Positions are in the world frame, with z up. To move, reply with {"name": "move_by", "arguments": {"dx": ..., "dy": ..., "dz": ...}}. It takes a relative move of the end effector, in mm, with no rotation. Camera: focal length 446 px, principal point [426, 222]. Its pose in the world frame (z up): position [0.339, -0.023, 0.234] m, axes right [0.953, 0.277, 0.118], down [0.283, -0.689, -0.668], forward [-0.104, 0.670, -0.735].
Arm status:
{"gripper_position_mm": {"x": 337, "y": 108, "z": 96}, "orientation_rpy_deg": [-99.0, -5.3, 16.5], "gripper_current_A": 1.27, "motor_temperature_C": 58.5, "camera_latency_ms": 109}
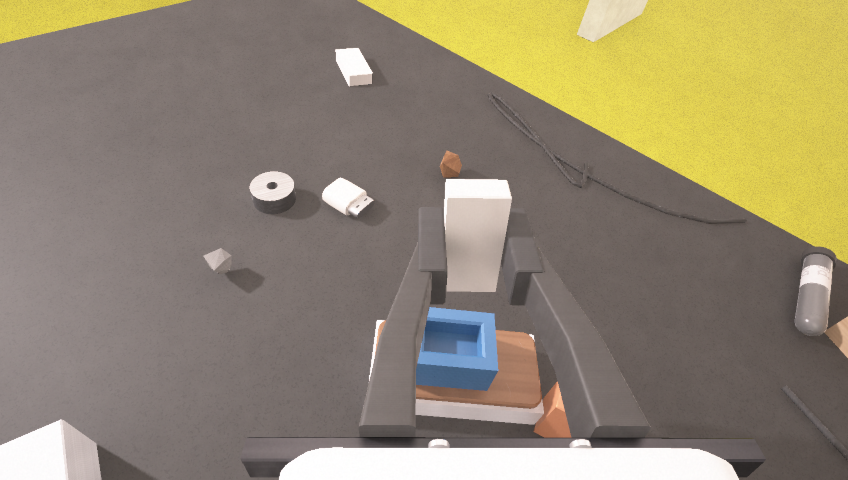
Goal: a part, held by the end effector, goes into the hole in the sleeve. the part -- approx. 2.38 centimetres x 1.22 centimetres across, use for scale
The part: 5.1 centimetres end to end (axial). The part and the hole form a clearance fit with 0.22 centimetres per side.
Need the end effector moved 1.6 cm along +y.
{"name": "move_by", "arguments": {"dx": 0, "dy": 16, "dz": 0}}
